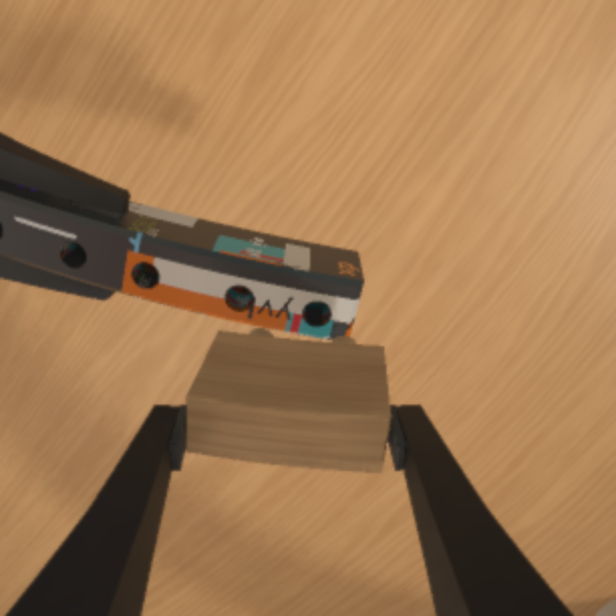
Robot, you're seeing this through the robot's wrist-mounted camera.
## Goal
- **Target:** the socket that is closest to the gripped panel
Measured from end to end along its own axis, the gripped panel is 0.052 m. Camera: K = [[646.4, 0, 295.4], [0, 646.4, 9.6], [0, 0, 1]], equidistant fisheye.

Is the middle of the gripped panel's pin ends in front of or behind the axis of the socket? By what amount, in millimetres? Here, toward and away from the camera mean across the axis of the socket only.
Behind, 6.5 mm
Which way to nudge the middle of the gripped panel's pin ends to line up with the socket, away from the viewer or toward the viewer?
Toward
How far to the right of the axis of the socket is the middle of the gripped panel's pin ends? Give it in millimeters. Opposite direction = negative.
8.3
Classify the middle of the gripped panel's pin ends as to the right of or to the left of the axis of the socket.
Right
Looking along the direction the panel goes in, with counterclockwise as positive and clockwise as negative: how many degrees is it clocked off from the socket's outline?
8°
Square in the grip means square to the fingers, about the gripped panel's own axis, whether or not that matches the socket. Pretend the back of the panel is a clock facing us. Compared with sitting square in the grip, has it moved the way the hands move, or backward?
It has moved the way the hands move, 4°.
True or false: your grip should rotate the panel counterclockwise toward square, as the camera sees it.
True
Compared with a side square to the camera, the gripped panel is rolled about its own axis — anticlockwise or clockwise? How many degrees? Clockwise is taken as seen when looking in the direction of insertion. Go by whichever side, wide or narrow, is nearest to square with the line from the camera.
Anticlockwise, 4°
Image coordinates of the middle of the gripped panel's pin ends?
(302, 343)
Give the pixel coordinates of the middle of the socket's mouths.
(278, 306)
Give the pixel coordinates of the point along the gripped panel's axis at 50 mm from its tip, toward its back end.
(286, 433)
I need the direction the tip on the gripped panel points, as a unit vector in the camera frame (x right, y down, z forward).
[0.08, 0.06, 0.99]
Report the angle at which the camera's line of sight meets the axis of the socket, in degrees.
25°
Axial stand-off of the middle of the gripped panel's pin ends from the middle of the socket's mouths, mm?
11.9 mm
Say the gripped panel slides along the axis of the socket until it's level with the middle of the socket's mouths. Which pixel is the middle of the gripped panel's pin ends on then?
(302, 326)
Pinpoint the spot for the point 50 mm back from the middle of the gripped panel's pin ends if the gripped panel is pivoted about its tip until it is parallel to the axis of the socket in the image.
(298, 437)
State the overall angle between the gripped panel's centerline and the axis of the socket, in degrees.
3°
